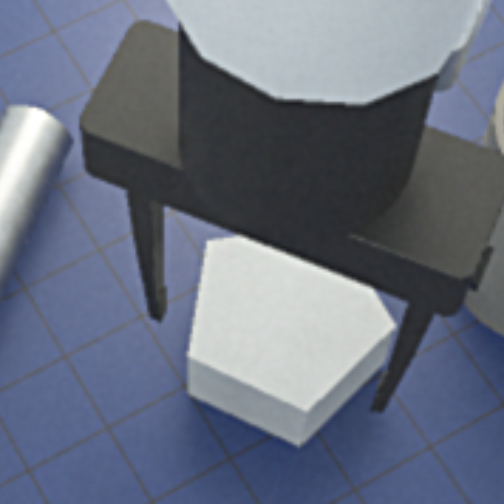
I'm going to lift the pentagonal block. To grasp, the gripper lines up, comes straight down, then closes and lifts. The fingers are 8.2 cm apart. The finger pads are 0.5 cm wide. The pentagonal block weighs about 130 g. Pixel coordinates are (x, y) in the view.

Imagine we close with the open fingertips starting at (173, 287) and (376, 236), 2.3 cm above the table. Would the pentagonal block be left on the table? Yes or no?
No
